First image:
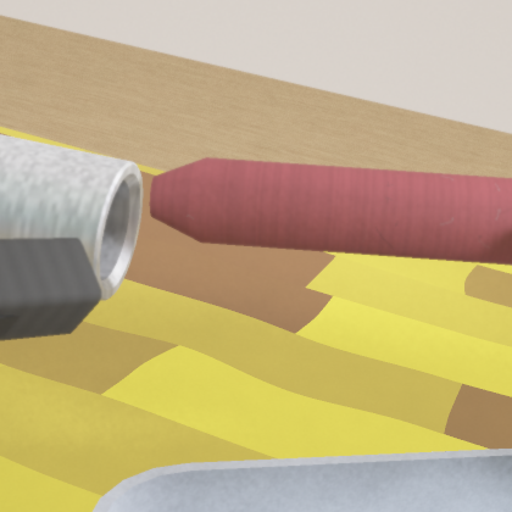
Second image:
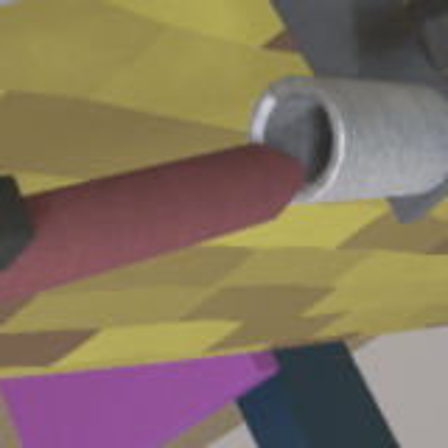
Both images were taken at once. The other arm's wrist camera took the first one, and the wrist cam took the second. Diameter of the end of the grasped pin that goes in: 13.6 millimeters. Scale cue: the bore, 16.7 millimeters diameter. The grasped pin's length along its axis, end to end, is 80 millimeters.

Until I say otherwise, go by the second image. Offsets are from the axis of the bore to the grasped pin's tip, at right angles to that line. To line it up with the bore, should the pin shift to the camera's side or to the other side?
the other side

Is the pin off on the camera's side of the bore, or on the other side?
the camera's side

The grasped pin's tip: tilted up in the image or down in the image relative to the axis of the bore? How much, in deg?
up, 9 degrees

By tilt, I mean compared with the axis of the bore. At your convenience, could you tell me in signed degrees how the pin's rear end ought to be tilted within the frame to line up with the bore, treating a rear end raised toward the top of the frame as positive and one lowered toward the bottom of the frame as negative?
+9°

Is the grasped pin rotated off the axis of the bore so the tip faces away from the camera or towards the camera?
towards

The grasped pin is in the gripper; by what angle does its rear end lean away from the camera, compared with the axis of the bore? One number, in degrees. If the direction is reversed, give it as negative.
+2
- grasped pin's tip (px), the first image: (153, 196)
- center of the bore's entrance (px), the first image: (121, 232)
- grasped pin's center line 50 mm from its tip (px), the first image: (468, 218)
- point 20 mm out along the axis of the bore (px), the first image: (239, 257)
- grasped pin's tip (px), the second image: (291, 173)
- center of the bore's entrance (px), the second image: (292, 139)
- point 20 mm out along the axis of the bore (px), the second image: (212, 140)
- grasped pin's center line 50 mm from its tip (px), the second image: (51, 238)
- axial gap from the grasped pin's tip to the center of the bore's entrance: 4.6 mm
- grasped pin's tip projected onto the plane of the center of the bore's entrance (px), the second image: (308, 172)
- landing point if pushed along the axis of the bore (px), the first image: (126, 190)
